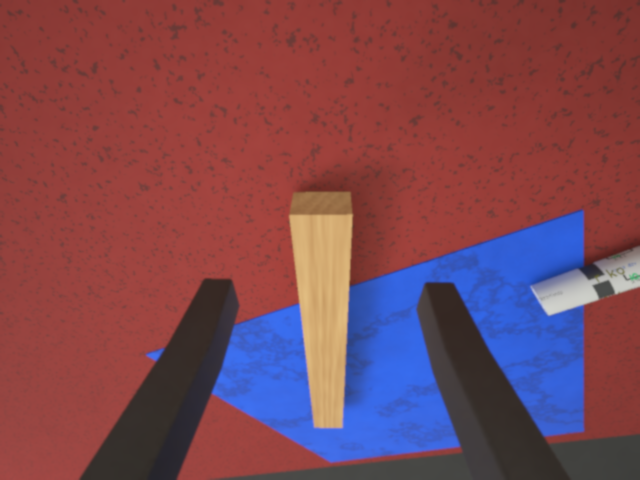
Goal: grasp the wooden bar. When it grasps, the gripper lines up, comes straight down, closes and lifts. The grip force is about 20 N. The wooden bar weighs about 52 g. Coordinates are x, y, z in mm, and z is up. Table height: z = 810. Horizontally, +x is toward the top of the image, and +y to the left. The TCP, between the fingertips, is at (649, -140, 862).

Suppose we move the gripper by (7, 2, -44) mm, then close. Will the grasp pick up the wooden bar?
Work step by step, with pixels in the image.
Open fingertips: (253, 194) and (392, 195)
Their height above the table: 8 mm
Way in: clear.
The fingers overlap it by 8 mm from their tips.
Width at the pads: 23 mm
Once gripped, the pads press on it head-on.
Weight: about 52 g
Center of mass: (326, 350), 111 mm horizontally from the middle of where it's gripped
The pads can hold that.
Answer: Yes

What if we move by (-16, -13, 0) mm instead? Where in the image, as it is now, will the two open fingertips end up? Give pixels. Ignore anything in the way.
(285, 325) and (450, 328)

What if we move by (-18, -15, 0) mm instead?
(290, 328) and (453, 332)
